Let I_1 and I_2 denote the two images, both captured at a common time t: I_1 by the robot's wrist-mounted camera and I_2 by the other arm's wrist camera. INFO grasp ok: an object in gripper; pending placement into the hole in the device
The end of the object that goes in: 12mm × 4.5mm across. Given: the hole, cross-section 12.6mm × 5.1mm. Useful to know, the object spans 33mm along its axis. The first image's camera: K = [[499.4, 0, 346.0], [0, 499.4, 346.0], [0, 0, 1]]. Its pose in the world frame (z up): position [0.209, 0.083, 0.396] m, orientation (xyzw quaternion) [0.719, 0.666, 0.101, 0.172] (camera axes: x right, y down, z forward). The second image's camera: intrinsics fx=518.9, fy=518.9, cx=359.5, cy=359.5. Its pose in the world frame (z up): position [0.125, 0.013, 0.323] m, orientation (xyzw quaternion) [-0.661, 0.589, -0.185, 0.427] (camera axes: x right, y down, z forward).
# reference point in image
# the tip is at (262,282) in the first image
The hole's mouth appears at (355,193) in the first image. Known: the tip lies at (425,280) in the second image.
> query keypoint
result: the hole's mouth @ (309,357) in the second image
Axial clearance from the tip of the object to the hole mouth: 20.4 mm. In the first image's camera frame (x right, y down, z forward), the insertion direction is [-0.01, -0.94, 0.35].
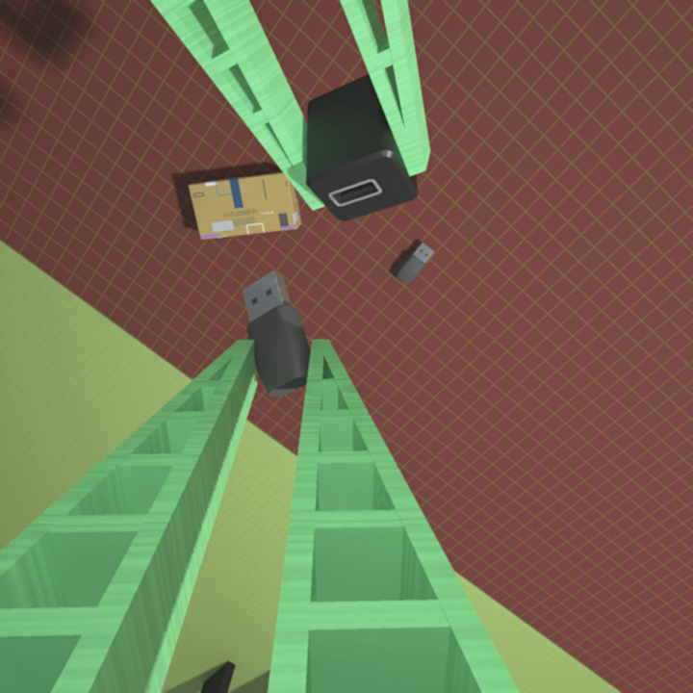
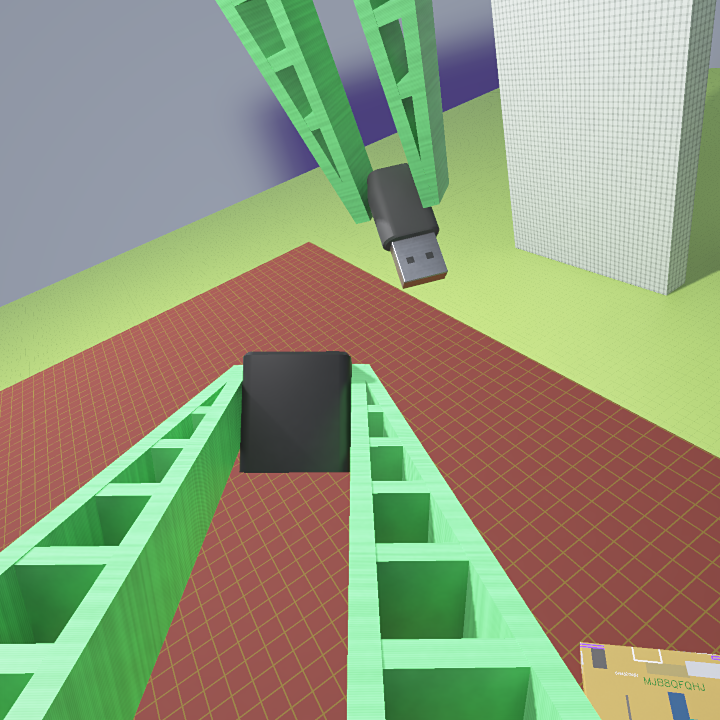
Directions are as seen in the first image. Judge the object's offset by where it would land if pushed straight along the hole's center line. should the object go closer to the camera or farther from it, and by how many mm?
closer to the camera, 16 mm

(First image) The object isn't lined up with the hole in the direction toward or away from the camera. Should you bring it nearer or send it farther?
Nearer

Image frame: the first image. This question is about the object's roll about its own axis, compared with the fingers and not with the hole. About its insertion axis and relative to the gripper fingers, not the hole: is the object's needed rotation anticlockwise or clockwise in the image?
clockwise

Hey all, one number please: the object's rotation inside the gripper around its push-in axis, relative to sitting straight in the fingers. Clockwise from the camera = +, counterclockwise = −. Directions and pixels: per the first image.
-32°

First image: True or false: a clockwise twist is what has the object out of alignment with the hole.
False

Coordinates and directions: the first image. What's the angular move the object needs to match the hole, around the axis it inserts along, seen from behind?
3 degrees clockwise

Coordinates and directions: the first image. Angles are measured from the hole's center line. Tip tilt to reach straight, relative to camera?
4° toward the camera.

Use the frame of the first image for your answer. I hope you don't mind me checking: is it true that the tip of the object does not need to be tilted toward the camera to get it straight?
No

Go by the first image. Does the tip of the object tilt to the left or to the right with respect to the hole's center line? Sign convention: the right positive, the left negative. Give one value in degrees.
-16

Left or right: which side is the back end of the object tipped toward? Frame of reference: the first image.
Right

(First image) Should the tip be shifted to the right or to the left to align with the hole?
Right
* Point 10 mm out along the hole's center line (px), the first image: (355,223)
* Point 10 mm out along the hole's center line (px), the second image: (309,320)
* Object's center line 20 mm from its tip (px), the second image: (403,214)
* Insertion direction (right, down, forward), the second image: [0.00, 0.99, -0.16]
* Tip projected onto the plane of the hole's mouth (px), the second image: (427,357)
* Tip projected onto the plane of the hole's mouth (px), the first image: (265,222)

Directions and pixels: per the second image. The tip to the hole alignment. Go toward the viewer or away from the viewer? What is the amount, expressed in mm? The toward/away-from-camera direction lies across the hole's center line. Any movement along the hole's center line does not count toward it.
0 mm
